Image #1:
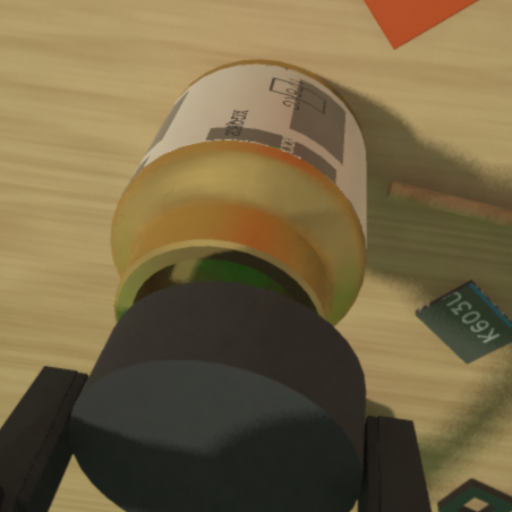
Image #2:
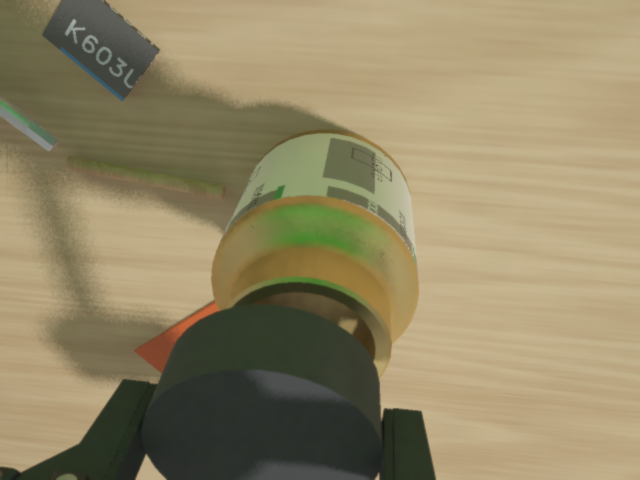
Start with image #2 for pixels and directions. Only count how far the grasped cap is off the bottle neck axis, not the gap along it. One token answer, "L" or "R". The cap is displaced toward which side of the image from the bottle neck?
L
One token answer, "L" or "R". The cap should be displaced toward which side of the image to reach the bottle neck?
R
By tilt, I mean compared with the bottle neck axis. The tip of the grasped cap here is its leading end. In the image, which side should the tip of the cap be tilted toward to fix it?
Right
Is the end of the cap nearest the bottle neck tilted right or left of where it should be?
left
